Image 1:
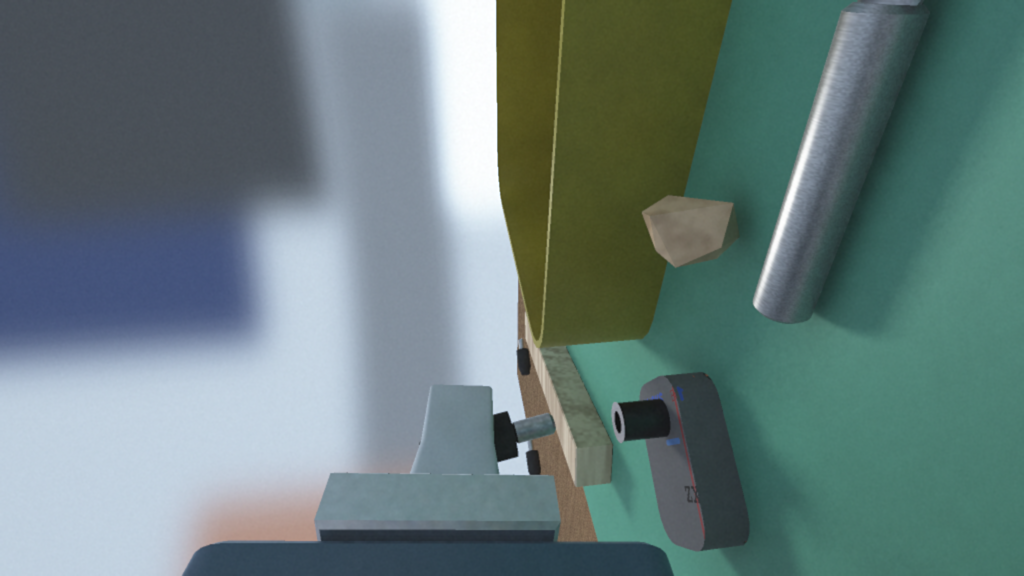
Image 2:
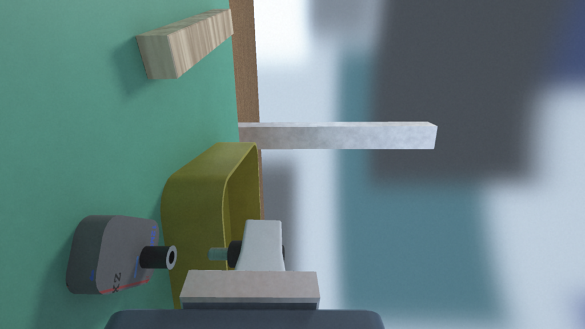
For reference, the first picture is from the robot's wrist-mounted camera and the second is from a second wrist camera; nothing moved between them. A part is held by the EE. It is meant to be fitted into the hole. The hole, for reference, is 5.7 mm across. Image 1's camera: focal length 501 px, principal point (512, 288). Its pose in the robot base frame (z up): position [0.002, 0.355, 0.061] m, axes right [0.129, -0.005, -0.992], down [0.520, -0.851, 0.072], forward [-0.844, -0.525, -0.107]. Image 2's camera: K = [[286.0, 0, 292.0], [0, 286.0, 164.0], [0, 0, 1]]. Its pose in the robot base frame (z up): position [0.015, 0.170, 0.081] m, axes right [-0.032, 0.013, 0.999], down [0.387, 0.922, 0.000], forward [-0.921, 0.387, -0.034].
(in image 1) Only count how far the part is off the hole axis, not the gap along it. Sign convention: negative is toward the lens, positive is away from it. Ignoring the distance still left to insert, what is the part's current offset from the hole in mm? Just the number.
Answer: 1.7

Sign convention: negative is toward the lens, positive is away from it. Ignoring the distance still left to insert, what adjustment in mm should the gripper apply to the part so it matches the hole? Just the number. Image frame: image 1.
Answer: -1.7

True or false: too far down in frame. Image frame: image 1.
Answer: False

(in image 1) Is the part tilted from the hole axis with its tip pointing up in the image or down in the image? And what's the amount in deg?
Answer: Up, 9 degrees
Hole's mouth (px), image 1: (618, 422)
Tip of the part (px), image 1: (553, 422)
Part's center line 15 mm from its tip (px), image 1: (497, 437)
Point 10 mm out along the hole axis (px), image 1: (580, 426)
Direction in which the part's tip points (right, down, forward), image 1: [0.97, -0.22, 0.15]
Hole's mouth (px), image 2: (171, 257)
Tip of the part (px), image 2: (209, 254)
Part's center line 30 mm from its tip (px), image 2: (273, 254)
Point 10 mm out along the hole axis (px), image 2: (193, 257)
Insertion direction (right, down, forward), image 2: [-1.00, 0.00, 0.03]
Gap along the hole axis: 16.5 mm
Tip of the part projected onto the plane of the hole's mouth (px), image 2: (173, 253)
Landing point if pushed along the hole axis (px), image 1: (615, 416)
